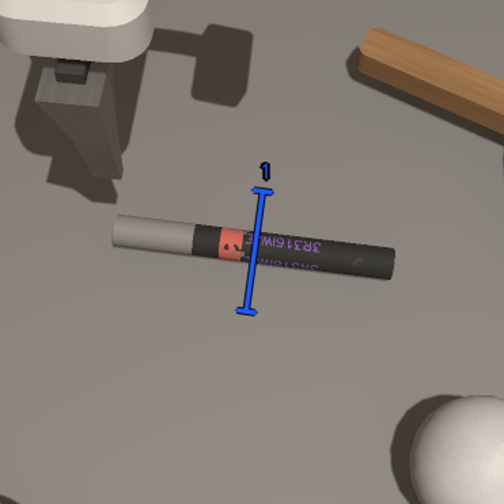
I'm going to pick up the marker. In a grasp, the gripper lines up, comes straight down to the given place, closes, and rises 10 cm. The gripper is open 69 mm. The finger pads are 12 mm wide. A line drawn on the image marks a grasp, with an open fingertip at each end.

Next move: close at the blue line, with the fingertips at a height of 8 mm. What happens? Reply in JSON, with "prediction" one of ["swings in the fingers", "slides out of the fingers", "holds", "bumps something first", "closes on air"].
{"prediction": "holds"}
